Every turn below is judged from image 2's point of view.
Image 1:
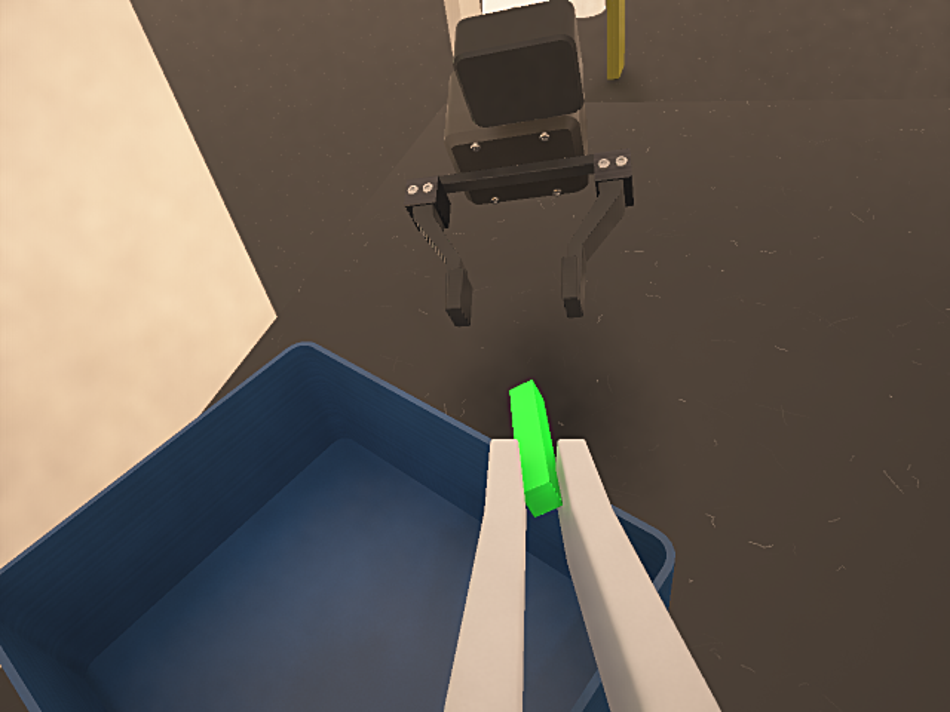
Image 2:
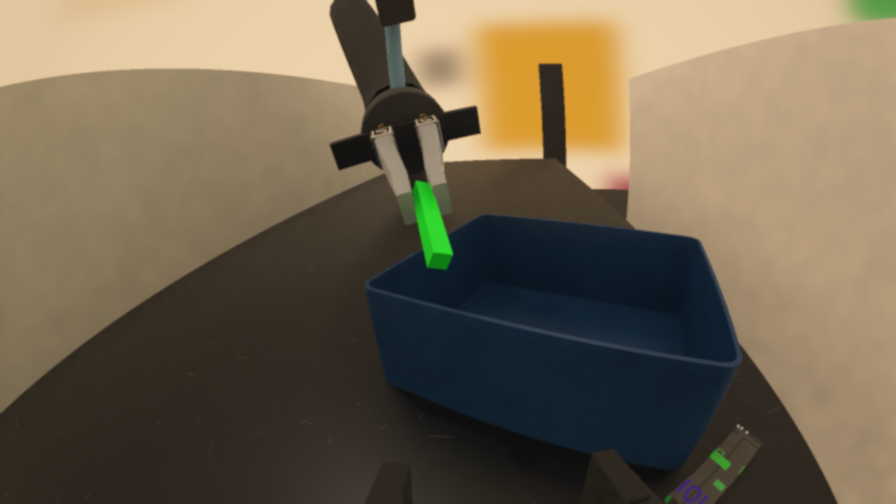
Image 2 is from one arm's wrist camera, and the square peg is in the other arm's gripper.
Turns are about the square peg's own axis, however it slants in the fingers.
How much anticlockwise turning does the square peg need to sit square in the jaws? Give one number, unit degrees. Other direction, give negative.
29
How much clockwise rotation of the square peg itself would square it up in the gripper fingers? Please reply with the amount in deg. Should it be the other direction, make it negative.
-29
